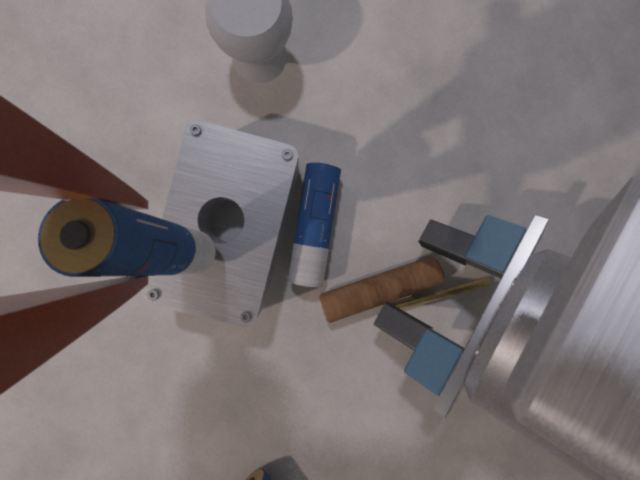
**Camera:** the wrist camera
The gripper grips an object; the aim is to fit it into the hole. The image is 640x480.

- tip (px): (193, 252)
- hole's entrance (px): (221, 220)
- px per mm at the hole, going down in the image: 2.0
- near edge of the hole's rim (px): (244, 220)
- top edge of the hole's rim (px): (221, 197)
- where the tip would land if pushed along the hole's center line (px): (201, 251)
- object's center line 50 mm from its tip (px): (127, 242)
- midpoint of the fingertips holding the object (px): (142, 242)
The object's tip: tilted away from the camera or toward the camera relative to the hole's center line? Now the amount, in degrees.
toward, 4°
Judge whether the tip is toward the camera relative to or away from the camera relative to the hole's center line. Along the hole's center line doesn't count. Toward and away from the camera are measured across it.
away
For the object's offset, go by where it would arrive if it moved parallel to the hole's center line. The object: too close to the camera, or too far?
Too far
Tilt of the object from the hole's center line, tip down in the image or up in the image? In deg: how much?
down, 6°
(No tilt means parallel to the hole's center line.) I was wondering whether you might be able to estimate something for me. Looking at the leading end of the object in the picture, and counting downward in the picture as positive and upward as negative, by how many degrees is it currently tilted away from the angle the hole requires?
+6°
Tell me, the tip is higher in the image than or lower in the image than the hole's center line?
lower
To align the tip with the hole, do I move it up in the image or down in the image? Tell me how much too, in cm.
up, 1.59 cm
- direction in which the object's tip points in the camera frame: [0.03, 0.10, 0.99]
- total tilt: 8°
